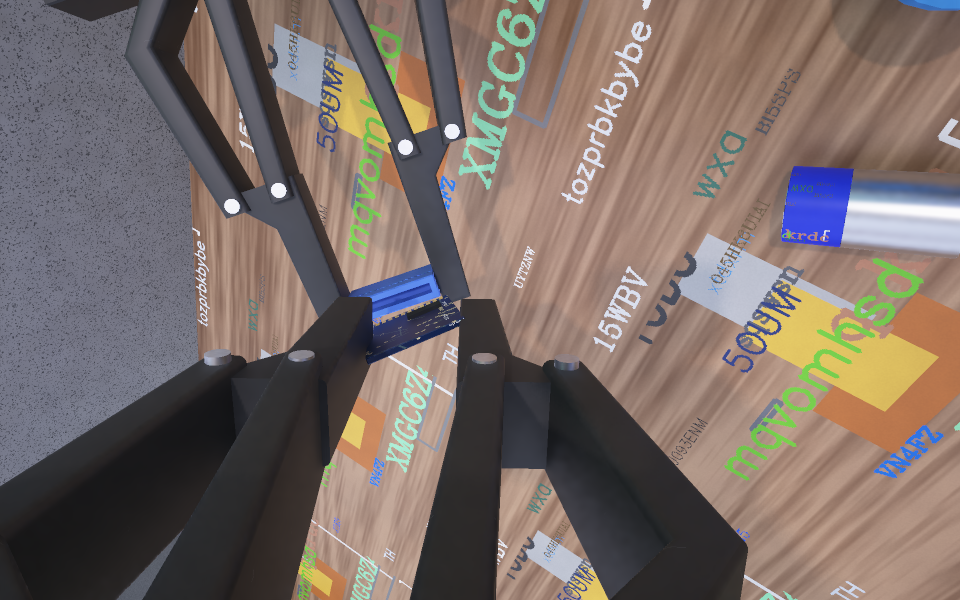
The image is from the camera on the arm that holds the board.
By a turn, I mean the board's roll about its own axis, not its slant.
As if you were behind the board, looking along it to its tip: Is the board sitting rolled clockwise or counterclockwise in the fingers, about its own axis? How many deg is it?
Counterclockwise, 23°
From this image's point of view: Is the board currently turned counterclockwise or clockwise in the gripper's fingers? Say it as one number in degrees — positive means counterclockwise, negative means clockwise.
+23
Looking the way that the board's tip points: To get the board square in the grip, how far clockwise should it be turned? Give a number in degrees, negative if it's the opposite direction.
+23
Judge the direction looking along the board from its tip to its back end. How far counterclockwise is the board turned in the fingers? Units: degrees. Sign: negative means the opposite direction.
-23
